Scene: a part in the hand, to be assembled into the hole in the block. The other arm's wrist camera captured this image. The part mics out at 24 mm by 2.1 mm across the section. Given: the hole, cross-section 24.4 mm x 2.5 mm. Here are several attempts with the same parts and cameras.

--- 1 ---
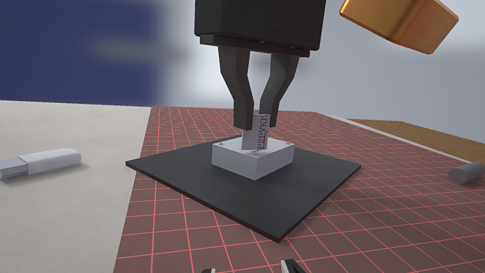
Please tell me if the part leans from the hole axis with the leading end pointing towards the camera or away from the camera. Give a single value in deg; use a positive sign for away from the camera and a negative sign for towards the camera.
0
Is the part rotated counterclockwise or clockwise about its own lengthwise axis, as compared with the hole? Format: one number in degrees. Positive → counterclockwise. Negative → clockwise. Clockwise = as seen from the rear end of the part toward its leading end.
-33
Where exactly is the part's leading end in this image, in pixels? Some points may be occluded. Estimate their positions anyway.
(253, 149)
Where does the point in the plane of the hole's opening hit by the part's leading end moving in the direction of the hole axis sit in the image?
(253, 152)
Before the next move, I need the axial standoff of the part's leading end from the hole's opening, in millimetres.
2.5 mm

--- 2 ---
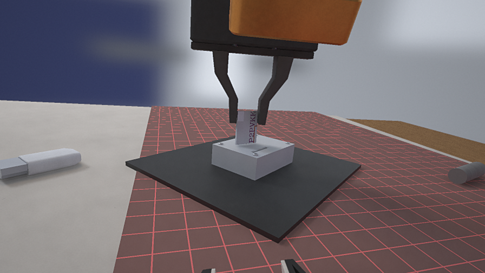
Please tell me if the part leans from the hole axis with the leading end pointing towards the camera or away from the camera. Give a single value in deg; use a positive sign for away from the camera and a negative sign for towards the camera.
-3
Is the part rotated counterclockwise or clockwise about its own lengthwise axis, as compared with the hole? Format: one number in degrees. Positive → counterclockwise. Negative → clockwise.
-17
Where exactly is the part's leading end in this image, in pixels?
(245, 143)
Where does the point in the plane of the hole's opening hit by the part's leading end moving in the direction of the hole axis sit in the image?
(245, 144)
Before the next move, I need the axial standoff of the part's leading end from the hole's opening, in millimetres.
1.1 mm

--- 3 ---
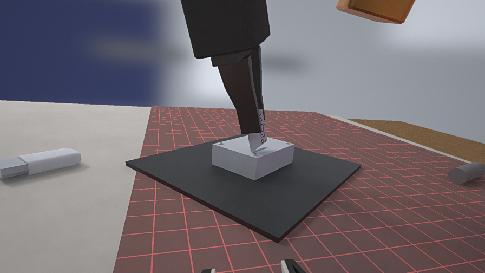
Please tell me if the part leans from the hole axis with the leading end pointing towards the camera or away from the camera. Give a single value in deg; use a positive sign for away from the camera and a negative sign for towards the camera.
10
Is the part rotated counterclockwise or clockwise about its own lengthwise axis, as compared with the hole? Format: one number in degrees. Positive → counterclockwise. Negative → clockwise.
-1
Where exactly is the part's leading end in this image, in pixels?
(259, 146)
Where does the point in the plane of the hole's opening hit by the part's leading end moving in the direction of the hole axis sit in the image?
(258, 150)
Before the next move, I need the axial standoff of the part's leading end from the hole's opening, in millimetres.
4.0 mm

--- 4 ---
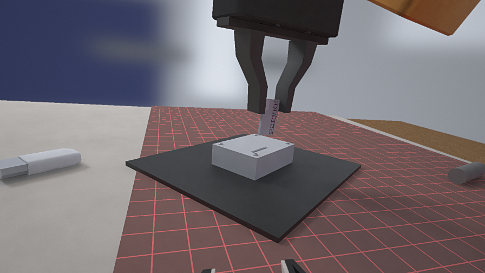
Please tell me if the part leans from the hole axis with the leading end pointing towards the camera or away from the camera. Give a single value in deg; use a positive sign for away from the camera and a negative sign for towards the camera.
-5
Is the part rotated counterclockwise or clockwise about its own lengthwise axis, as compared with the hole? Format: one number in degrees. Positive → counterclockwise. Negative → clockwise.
-2
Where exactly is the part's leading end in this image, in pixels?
(266, 134)
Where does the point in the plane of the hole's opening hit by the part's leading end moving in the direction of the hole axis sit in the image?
(264, 151)
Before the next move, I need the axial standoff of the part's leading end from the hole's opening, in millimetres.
15.9 mm
